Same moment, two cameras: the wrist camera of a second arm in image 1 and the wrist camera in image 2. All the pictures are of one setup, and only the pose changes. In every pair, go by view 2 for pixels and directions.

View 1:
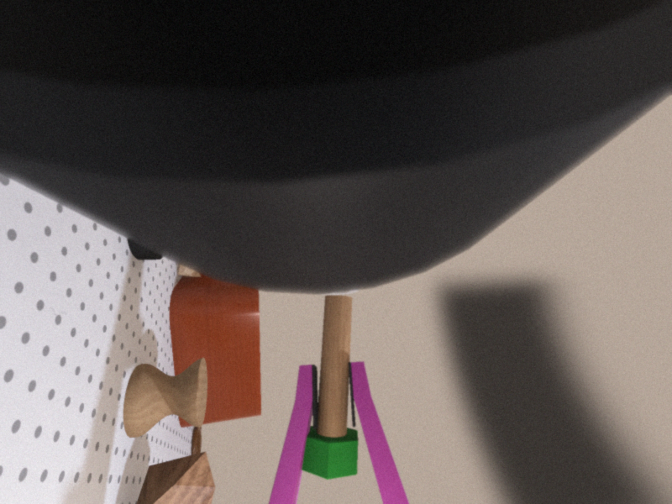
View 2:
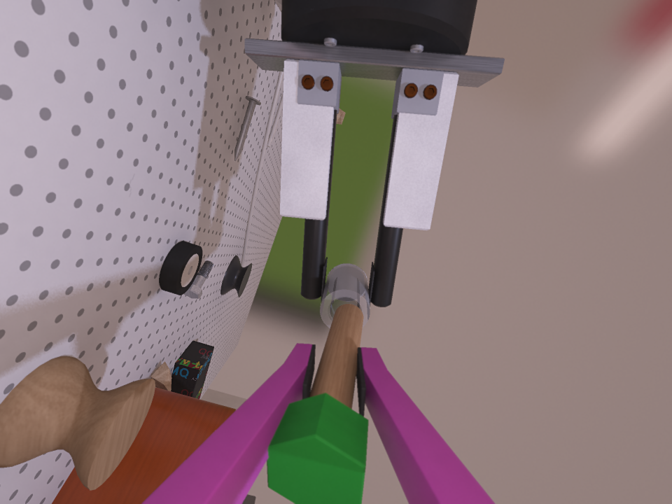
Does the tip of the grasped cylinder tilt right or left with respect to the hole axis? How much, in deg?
5° right
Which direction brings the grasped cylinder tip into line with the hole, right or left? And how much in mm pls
2.2 mm left
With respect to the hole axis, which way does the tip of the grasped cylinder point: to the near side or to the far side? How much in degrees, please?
1° to the far side
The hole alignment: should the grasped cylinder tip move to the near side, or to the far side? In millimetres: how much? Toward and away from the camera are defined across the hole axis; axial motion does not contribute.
0.8 mm to the near side

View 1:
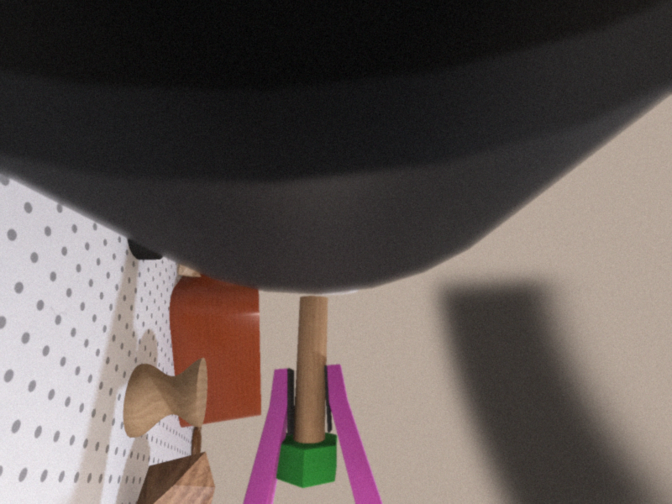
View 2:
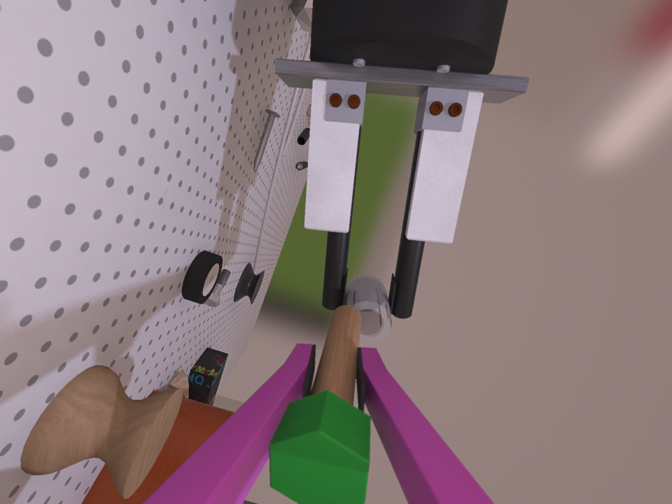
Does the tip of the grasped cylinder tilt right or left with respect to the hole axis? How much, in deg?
3° right
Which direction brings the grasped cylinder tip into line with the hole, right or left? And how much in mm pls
10.2 mm right
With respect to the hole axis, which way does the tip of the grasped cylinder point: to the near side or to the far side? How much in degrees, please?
1° to the far side
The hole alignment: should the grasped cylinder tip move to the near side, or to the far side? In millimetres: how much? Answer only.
4.6 mm to the far side

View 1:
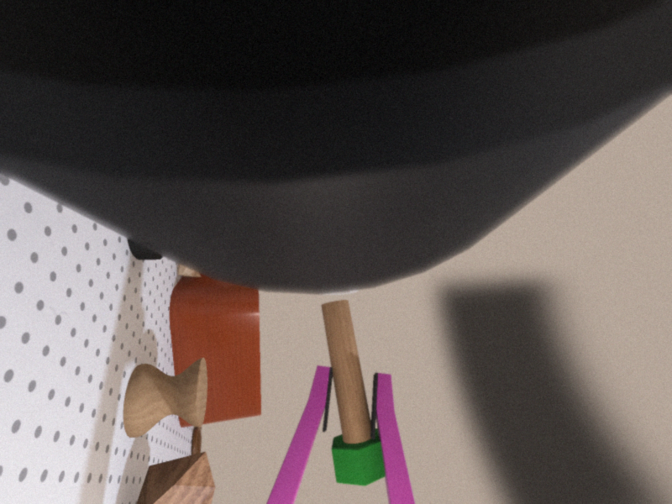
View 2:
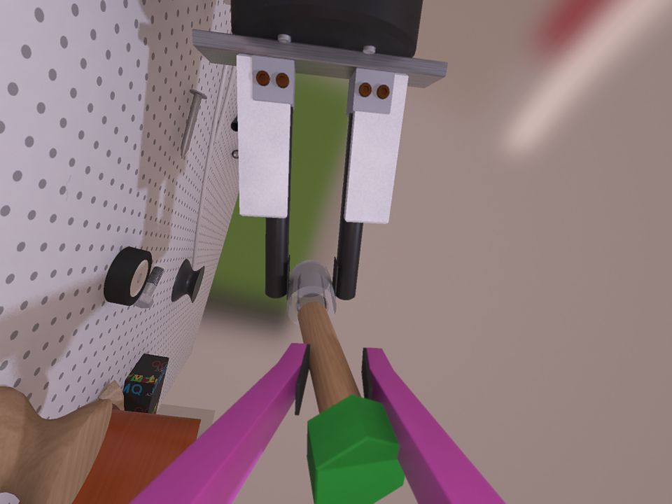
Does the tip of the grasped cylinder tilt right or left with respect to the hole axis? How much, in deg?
8° left
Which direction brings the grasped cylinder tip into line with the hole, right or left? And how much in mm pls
0.0 mm
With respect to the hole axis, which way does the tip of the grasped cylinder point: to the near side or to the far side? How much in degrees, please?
1° to the near side
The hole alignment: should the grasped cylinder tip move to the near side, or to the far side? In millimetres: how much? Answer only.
0.2 mm to the near side

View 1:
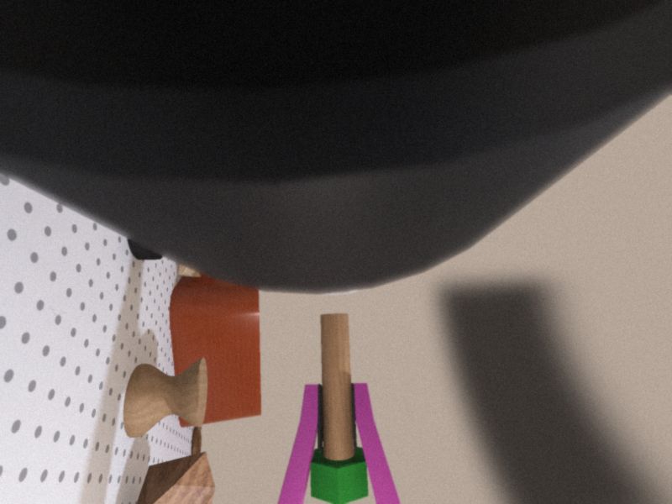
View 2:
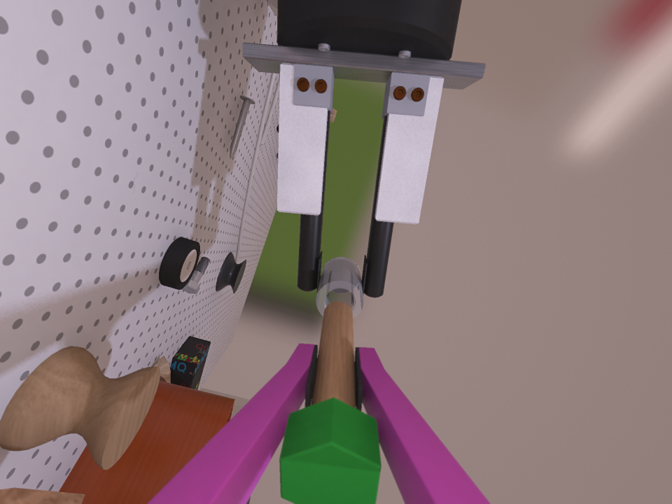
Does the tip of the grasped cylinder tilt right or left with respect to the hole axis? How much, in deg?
0°
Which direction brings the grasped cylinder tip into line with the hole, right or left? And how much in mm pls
0.4 mm right
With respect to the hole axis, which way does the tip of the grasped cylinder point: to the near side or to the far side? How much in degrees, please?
0°
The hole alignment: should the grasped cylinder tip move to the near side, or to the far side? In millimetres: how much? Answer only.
0.1 mm to the near side

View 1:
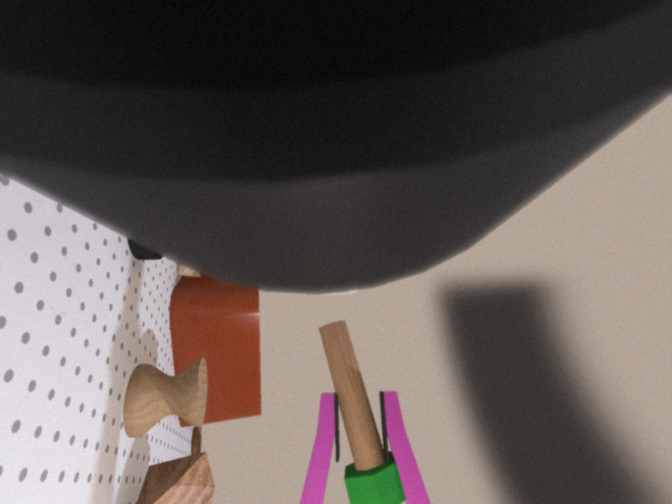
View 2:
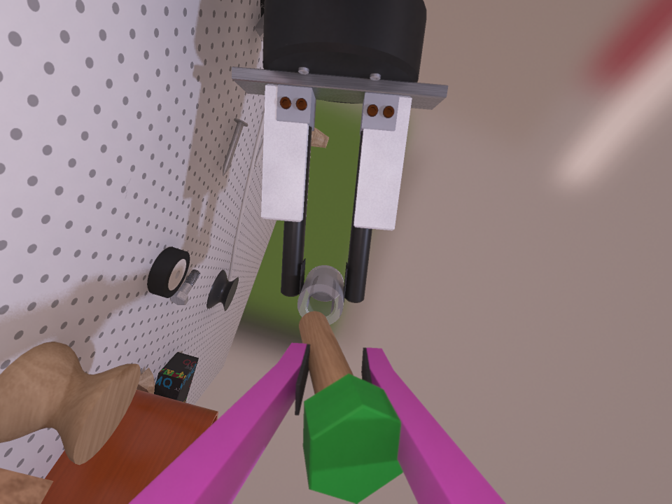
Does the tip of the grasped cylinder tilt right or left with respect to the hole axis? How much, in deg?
14° left
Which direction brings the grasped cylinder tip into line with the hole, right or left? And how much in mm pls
1.5 mm right
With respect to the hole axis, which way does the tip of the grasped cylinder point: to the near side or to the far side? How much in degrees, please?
7° to the far side
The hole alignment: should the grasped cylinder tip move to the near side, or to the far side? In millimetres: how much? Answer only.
2.9 mm to the near side
